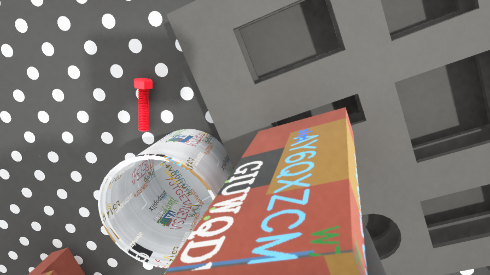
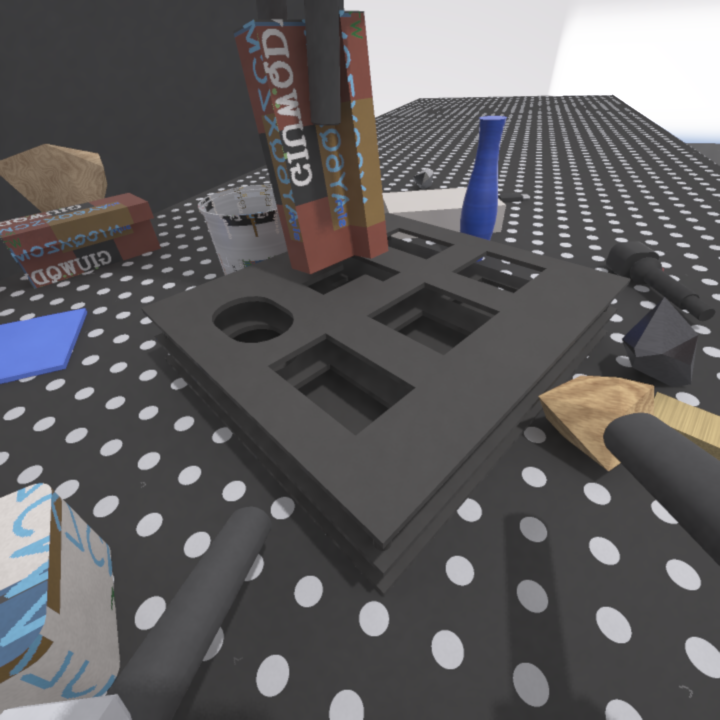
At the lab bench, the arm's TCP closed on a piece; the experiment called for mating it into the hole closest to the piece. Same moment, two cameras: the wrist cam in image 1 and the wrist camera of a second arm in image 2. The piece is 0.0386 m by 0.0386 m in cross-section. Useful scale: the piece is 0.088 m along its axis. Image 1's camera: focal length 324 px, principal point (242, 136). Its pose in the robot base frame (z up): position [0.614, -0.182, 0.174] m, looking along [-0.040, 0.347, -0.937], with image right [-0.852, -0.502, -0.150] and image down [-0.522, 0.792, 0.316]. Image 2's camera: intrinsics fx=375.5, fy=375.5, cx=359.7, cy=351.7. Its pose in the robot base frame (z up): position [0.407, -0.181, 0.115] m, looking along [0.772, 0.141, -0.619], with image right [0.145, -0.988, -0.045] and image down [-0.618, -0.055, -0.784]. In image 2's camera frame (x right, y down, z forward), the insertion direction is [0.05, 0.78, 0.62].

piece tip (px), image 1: (313, 159)
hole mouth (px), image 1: (326, 148)
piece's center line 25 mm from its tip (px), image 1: (308, 187)
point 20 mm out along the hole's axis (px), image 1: (331, 166)
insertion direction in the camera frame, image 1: [0.15, -0.32, 0.94]
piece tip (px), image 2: (332, 257)
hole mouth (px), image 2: (343, 274)
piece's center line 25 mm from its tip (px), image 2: (323, 204)
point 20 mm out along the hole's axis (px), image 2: (340, 234)
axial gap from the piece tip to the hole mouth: 6.8 mm
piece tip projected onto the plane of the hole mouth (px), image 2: (334, 270)
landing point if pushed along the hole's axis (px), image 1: (312, 153)

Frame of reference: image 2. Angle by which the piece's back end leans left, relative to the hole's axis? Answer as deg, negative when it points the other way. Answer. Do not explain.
5

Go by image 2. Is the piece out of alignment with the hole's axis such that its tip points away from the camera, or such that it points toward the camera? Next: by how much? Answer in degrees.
toward, 6 degrees

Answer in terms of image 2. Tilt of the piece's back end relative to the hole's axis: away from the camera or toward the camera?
away

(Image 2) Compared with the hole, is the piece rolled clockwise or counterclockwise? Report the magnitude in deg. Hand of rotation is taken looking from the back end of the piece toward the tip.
clockwise, 1 degree

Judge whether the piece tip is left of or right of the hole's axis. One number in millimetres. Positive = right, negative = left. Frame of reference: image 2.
-4.7

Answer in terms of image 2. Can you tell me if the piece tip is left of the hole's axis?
yes

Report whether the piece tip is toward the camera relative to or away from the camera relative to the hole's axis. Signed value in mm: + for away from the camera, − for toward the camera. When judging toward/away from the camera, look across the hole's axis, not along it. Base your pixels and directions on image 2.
5.0

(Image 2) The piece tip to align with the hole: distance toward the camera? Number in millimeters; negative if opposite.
5.0
